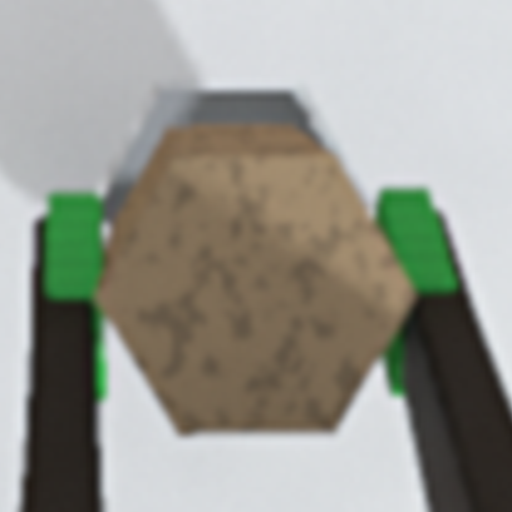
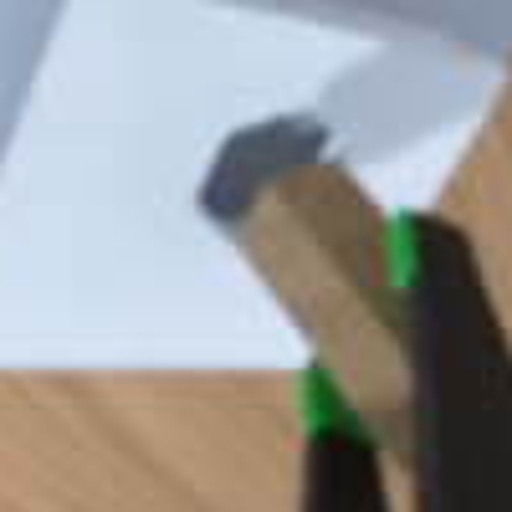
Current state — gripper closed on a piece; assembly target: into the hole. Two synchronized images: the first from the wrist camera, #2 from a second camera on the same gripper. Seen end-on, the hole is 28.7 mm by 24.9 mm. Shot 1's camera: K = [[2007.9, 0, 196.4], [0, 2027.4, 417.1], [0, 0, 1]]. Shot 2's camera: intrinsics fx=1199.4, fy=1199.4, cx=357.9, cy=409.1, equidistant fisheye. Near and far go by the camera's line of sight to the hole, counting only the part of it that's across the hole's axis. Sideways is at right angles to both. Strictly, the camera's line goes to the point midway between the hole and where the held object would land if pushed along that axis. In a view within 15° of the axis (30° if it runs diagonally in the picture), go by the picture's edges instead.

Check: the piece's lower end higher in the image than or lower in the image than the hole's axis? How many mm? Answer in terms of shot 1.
Lower, 1.4 mm
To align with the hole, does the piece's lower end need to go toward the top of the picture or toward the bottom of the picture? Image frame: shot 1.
Up
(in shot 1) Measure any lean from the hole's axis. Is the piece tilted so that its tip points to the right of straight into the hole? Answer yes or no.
yes
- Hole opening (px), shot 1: (229, 207)
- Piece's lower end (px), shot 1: (229, 232)
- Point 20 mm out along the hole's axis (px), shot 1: (246, 224)
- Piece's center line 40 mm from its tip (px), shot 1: (249, 281)
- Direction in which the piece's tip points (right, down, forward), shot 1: [-0.03, -0.19, 0.98]
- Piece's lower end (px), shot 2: (303, 219)
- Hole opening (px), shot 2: (272, 179)
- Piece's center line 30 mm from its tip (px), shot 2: (398, 337)
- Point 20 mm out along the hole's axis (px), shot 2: (326, 252)
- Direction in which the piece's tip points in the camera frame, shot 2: [-0.49, -0.67, 0.55]
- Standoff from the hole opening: 13.1 mm
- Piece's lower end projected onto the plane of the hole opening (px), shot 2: (269, 172)
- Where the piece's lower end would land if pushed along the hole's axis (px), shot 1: (219, 221)
